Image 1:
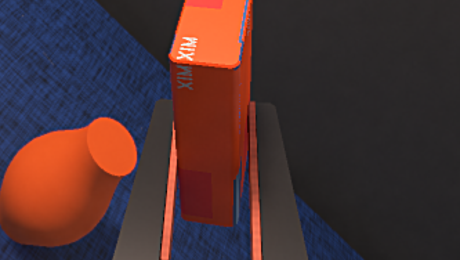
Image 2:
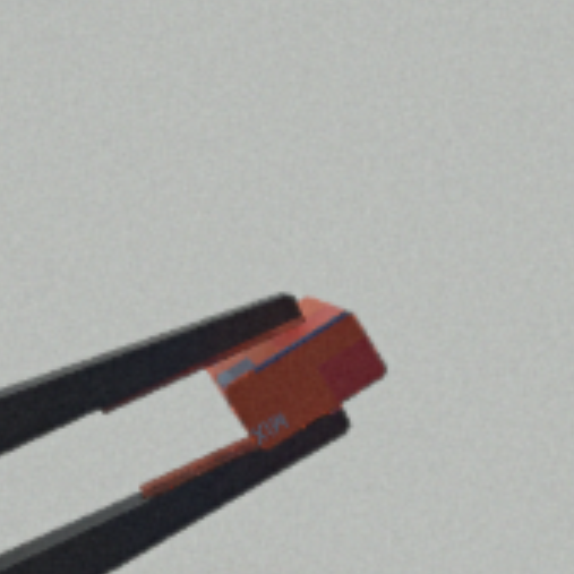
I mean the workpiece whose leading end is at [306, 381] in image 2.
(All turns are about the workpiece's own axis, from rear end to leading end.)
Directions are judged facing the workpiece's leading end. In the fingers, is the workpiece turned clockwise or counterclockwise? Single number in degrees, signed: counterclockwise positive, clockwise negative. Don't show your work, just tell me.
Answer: 7

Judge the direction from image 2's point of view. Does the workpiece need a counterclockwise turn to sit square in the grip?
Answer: no

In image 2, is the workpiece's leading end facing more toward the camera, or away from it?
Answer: toward

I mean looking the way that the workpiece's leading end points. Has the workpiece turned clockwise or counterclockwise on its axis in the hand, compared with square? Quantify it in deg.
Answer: clockwise, 7 degrees
